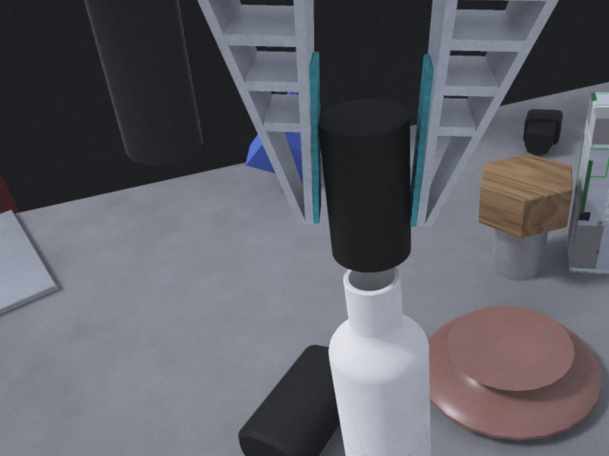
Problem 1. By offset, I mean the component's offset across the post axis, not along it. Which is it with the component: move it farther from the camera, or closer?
Move it closer to the camera, 4.5 mm.
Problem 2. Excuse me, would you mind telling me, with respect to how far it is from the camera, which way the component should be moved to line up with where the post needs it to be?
Nearer the camera
